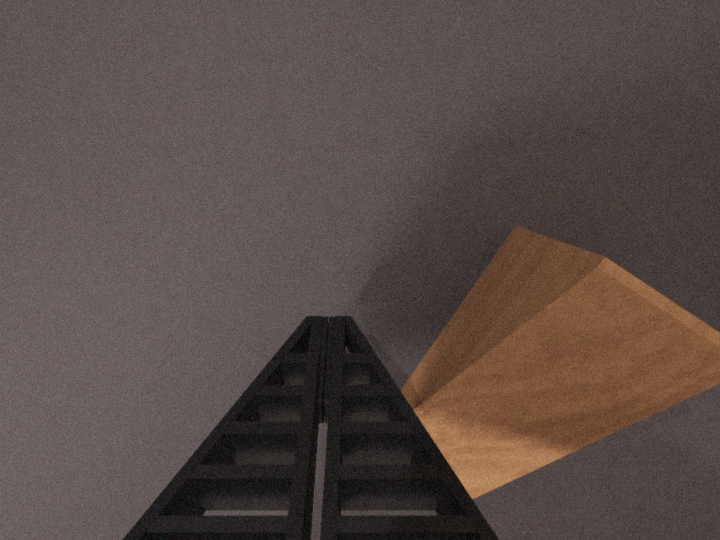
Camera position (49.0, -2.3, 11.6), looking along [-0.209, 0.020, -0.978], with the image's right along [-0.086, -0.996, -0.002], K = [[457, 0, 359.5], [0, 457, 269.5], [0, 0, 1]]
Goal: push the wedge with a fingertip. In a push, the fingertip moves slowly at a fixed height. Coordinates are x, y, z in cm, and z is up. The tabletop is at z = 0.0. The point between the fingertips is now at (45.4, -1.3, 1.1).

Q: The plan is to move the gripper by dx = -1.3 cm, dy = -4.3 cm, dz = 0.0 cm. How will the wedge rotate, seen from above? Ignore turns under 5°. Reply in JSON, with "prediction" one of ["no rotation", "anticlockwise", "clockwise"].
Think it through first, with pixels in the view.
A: The push goes from (329, 327) to (510, 363).
In the view, it goes mostly right.
The center of mass is at (529, 361). Projected to the push's height, it's at (523, 354).
The push's line passes below the center of mass.
Pushing right, below the center of mass, turns it counterclockwise.
Answer: {"prediction": "anticlockwise"}

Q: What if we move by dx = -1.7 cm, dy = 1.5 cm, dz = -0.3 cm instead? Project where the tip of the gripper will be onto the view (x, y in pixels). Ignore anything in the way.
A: (277, 390)
